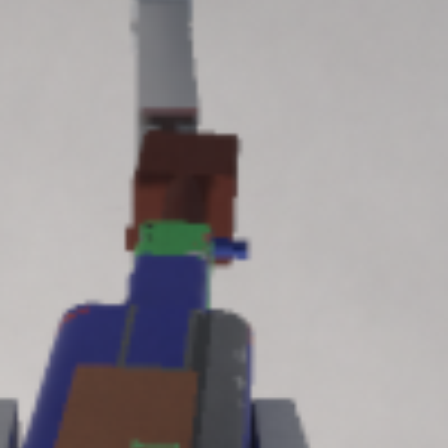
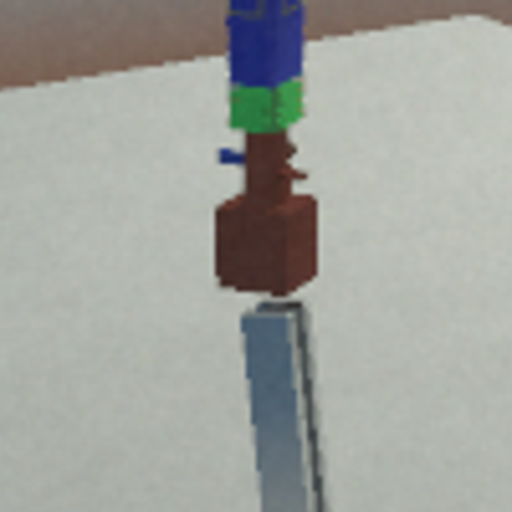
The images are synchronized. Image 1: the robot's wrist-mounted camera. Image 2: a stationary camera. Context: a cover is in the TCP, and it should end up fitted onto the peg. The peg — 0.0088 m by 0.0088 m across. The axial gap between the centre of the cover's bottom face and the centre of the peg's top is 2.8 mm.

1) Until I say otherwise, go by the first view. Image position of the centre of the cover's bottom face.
(190, 175)

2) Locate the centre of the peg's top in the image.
(168, 139)

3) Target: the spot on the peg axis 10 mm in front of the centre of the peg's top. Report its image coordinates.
(170, 168)

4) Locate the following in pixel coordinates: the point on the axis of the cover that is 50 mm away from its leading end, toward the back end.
(159, 370)

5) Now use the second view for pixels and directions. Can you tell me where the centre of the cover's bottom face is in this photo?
(267, 282)

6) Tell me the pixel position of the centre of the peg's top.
(274, 305)

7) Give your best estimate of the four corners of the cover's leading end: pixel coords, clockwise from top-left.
(214, 288), (249, 266), (320, 275), (286, 298)

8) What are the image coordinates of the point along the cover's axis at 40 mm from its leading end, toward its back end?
(266, 54)

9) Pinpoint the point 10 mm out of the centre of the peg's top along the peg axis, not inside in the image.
(268, 249)

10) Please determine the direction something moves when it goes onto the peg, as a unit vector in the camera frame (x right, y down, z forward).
[0.06, 0.96, 0.26]

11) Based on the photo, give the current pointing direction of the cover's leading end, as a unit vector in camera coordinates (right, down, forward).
[-0.04, 0.96, 0.28]

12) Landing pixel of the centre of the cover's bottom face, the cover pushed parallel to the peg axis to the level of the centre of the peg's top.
(269, 297)

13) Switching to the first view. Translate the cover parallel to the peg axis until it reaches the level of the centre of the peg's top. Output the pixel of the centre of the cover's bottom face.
(189, 167)

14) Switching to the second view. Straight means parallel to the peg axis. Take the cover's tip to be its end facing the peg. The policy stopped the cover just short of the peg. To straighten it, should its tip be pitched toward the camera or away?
Its tip should be pitched toward the camera.

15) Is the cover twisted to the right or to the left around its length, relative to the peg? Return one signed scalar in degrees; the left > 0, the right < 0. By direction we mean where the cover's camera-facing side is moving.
1

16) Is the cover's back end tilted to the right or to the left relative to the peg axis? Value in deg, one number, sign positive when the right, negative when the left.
5

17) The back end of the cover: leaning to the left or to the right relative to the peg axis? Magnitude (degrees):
Right, 5 deg

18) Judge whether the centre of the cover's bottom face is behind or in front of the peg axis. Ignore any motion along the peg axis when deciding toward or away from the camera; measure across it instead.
Behind

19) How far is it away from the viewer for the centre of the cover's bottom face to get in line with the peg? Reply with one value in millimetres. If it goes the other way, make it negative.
-5.2

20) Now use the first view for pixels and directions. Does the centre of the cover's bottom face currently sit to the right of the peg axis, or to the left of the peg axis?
Right

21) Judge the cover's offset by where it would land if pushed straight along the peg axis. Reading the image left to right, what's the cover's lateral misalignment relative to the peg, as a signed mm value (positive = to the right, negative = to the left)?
+2.7 mm

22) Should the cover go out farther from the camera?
No

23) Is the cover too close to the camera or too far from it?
Too far

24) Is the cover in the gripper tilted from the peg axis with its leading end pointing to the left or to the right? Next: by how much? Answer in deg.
Right, 6 deg

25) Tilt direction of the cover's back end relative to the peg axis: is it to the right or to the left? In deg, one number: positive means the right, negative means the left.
-6
